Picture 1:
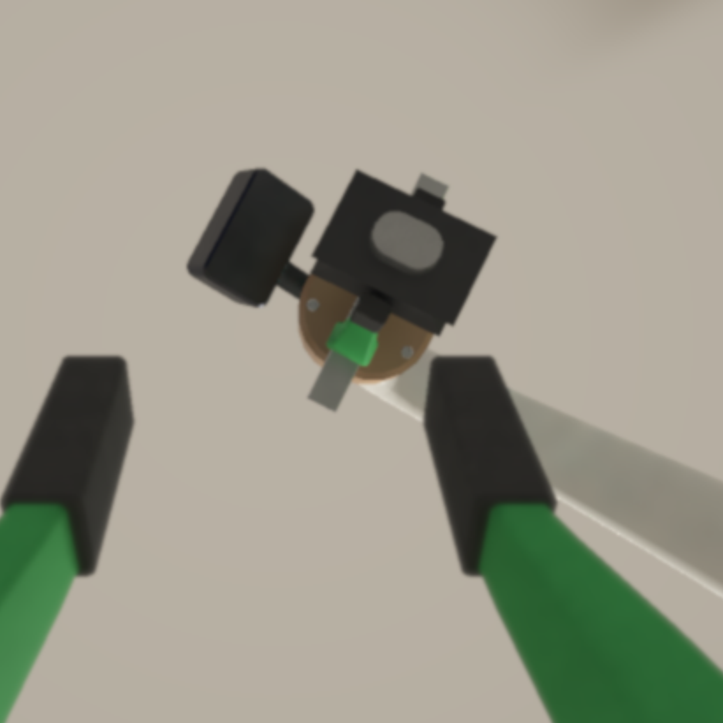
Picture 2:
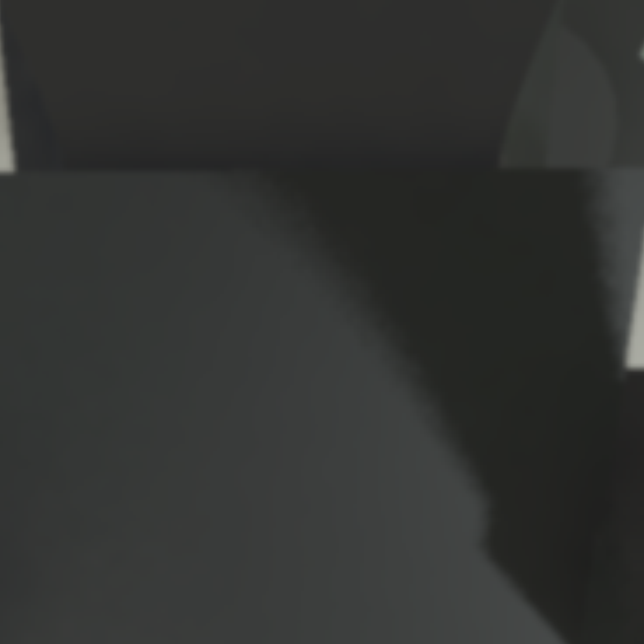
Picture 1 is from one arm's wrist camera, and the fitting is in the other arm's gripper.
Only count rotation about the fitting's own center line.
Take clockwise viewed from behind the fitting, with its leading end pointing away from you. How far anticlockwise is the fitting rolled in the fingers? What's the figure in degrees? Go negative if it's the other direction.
0
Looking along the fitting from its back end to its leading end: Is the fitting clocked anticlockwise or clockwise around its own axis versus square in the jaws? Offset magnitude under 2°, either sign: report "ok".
ok
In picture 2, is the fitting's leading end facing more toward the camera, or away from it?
away
